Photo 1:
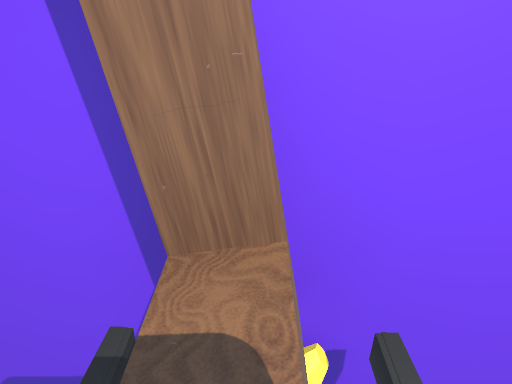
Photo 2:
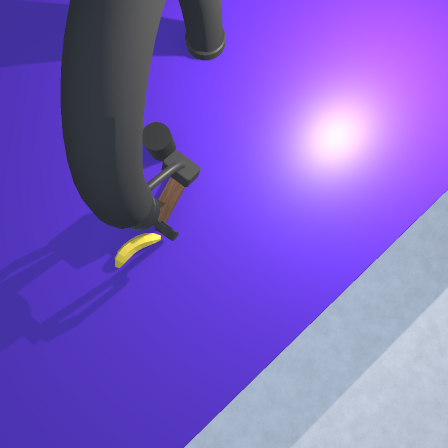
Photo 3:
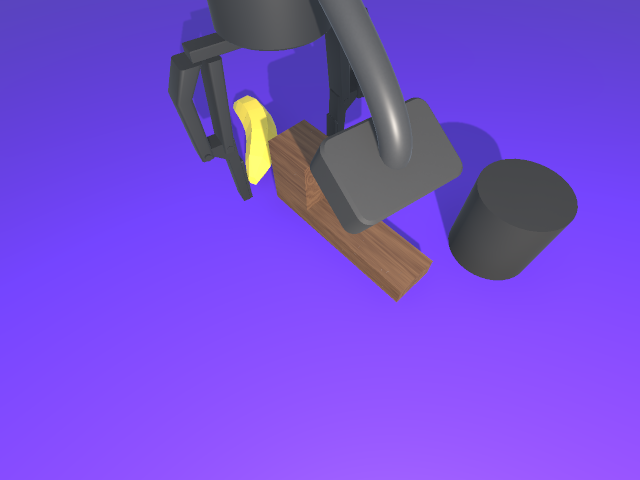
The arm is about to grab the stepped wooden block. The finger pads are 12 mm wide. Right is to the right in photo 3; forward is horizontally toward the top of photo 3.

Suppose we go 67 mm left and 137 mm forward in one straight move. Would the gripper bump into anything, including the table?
No.
